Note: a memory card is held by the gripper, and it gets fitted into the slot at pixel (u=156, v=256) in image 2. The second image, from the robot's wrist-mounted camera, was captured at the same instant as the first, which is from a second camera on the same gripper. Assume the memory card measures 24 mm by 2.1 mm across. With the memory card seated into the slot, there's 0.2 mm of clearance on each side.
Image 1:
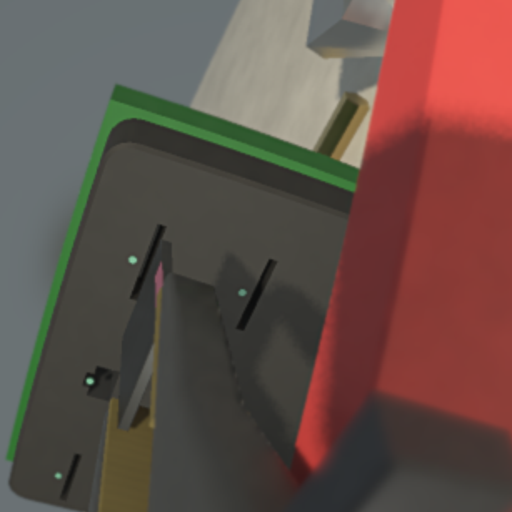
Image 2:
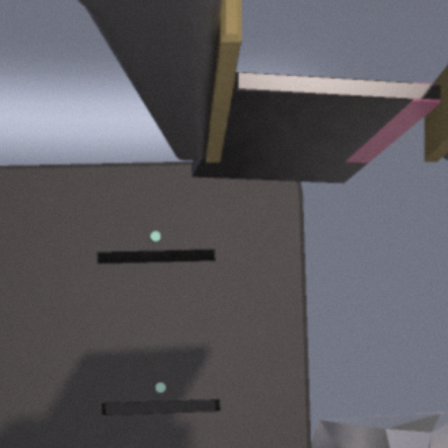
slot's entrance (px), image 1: (147, 263)
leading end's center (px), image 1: (145, 290)
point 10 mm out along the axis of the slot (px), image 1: (145, 283)
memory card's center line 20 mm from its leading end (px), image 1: (145, 340)
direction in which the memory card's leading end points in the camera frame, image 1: [-0.11, -0.51, 0.85]
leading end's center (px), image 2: (268, 174)
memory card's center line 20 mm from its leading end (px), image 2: (308, 126)
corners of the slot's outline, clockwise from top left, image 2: (96, 251), (215, 248), (215, 261), (97, 264)
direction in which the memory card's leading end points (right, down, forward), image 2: [-0.14, 0.00, 0.99]
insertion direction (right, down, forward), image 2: [-0.03, 0.00, 1.00]
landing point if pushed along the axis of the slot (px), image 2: (238, 234)
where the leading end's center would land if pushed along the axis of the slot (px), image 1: (152, 204)
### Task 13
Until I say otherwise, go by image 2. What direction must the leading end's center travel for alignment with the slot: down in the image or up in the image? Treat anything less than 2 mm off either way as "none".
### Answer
down
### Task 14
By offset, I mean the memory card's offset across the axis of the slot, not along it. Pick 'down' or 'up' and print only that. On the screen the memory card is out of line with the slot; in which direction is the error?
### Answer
up
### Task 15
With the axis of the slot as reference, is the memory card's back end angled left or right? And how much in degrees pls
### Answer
6.0 deg right
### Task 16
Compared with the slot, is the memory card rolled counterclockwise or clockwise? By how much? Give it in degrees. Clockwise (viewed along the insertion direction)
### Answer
1.9 deg clockwise
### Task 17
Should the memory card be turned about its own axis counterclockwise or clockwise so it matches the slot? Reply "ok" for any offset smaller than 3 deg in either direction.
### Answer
ok
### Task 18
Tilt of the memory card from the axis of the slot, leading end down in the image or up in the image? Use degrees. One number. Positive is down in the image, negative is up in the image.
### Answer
0.2
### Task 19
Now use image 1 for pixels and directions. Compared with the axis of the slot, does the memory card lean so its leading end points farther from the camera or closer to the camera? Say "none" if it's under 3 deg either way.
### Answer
farther
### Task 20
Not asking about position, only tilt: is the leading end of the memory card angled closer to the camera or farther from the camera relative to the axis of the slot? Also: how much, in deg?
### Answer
5.8 deg farther
